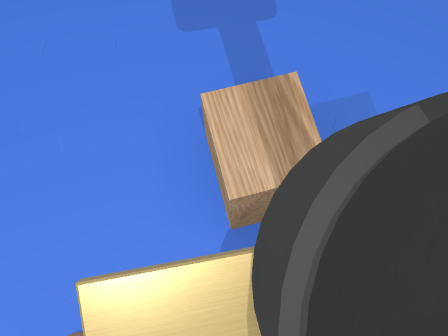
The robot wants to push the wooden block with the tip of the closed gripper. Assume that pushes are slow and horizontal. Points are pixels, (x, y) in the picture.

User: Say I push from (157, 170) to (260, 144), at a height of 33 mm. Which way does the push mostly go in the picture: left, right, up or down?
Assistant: right

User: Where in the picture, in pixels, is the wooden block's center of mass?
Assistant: (263, 152)

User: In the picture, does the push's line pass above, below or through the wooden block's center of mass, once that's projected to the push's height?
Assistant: Through it

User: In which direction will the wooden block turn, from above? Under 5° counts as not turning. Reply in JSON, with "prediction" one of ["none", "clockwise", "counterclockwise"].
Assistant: {"prediction": "none"}
